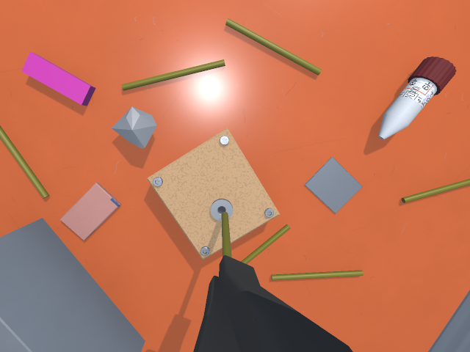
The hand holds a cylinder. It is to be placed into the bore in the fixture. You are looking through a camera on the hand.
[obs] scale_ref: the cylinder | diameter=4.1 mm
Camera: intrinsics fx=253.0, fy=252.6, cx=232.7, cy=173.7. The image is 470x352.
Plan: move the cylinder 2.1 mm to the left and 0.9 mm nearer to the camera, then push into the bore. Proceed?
Not yet. Swing the cylinder's rear end 5° nearer to the camera, pivoting on its tip. Then make that move, and push it straight in.

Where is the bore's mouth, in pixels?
(221, 210)

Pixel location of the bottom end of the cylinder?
(224, 214)

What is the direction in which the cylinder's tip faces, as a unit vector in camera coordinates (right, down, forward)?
[-0.05, -0.24, 0.97]

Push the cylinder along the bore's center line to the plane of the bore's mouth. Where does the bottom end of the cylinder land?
(224, 211)

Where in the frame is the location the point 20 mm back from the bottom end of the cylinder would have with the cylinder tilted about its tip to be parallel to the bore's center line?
(224, 226)

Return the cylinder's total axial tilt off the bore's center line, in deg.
5
